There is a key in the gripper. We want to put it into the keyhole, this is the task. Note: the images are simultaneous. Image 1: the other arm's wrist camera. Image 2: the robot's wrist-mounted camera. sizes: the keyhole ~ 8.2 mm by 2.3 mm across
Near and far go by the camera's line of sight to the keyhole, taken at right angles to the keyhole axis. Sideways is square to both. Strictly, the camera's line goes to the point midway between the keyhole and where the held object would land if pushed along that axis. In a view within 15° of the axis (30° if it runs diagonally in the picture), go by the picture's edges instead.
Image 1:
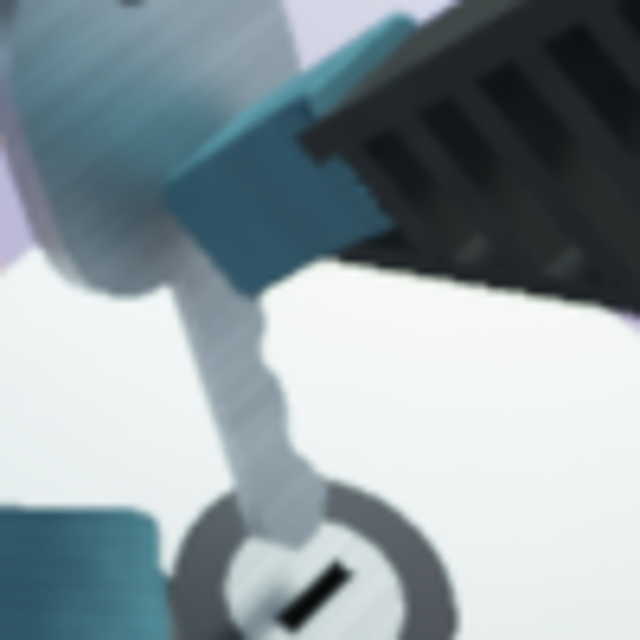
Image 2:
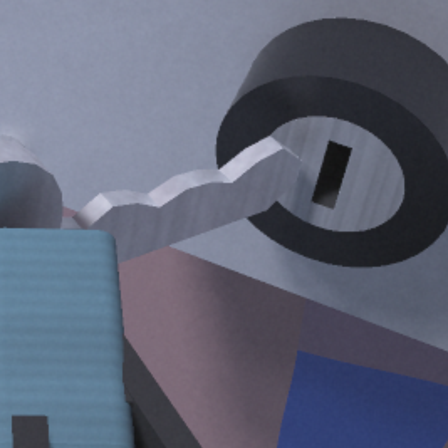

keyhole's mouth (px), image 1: (315, 597)
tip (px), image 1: (299, 541)
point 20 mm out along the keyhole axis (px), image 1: (370, 462)
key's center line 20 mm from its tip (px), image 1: (231, 330)
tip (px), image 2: (293, 164)
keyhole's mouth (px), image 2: (331, 175)
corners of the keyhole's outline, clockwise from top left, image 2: (328, 139), (352, 147), (333, 209), (310, 201)
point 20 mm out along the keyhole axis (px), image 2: (270, 316)
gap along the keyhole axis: 2.3 mm
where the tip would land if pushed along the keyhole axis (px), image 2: (299, 149)
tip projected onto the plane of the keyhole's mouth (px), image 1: (293, 556)
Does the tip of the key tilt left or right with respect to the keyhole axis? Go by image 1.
right
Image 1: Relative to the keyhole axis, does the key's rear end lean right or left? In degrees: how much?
32° left
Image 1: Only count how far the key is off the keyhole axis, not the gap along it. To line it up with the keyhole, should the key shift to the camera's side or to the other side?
the camera's side
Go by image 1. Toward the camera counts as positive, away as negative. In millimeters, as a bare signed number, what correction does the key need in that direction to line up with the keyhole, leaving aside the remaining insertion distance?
2.8
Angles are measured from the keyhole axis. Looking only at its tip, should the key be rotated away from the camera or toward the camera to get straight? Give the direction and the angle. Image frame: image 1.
Away from the camera, 16°
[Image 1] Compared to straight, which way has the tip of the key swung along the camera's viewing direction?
Toward the camera
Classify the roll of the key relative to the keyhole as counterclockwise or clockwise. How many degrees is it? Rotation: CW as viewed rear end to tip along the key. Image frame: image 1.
1° counterclockwise
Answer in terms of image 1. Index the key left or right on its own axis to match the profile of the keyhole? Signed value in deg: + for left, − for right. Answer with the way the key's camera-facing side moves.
1
